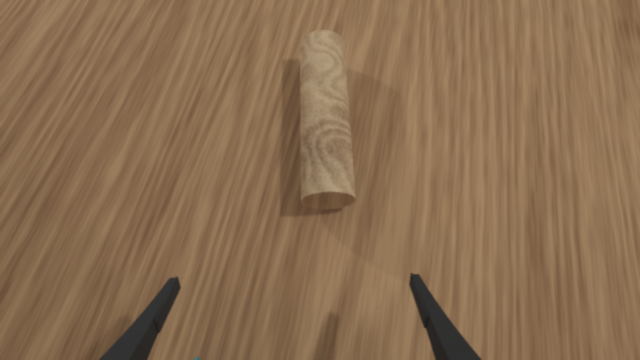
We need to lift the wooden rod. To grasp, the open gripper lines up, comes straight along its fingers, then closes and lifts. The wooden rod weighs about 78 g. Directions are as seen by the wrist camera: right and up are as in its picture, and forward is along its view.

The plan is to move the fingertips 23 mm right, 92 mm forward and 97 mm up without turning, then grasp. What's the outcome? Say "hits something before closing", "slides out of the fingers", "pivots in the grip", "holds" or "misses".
holds
